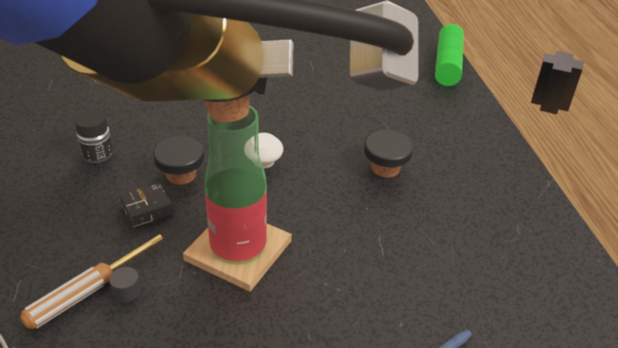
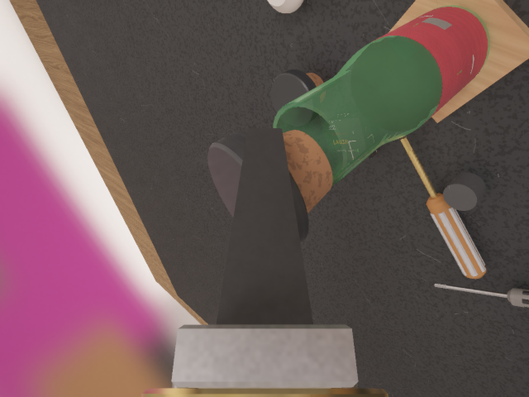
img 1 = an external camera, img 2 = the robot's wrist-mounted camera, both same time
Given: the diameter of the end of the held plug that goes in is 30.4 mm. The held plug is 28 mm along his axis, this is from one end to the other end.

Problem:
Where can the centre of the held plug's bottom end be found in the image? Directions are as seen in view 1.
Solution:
(229, 113)

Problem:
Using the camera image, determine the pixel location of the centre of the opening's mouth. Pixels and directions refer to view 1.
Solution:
(232, 116)

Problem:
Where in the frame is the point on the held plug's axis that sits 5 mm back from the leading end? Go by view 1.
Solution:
(228, 106)

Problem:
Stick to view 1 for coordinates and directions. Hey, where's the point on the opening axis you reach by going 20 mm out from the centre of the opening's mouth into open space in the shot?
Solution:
(231, 90)

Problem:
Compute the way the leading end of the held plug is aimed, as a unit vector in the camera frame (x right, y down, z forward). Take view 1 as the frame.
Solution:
[0.07, 0.85, 0.52]

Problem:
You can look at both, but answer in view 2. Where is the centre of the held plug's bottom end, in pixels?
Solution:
(306, 162)

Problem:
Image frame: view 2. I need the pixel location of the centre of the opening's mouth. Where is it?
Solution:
(307, 147)

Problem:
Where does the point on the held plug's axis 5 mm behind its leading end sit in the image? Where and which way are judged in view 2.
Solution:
(296, 169)

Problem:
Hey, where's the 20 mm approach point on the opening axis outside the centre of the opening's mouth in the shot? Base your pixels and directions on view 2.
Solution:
(270, 173)

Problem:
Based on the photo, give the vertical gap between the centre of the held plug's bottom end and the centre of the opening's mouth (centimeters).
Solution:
0.56 cm

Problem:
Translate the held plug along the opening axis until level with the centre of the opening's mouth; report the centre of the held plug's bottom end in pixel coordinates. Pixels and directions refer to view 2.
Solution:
(316, 155)

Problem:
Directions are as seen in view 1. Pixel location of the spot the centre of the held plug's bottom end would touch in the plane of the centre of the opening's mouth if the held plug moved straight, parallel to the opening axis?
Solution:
(229, 120)

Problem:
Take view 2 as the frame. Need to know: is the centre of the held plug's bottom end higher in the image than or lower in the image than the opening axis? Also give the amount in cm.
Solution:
Lower, 0.46 cm

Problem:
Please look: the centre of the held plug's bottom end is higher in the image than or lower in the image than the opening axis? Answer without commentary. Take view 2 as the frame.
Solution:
Lower

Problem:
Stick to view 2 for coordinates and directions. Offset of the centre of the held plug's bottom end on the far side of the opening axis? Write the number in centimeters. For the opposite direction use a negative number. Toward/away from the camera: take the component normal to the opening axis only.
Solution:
-0.14

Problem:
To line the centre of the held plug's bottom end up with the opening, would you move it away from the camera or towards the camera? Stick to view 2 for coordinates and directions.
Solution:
Away

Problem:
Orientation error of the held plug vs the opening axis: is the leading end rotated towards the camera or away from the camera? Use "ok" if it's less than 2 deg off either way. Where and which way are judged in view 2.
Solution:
Towards

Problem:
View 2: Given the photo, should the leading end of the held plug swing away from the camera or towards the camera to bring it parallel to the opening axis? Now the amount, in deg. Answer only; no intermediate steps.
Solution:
Away, 10 deg
